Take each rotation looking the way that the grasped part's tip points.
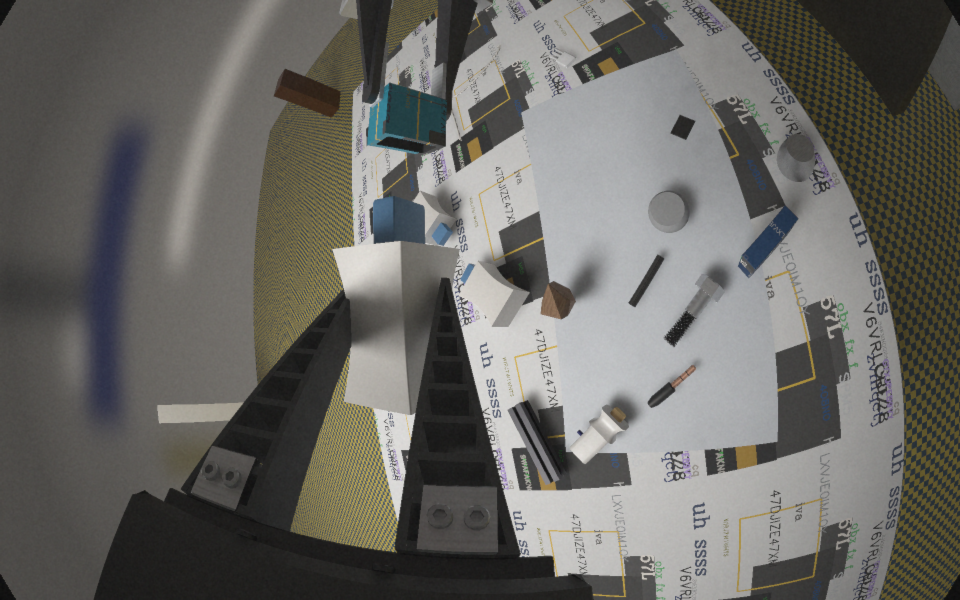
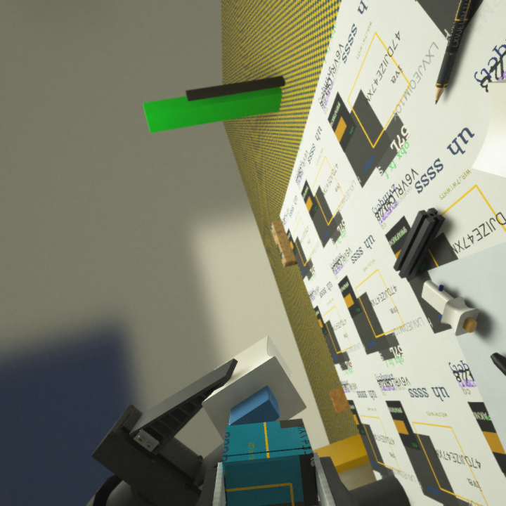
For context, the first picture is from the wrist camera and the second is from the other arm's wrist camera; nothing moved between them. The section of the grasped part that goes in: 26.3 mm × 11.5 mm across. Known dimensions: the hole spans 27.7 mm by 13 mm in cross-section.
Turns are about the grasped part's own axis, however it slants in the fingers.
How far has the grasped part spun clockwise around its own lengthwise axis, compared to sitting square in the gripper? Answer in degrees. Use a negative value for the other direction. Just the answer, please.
-21
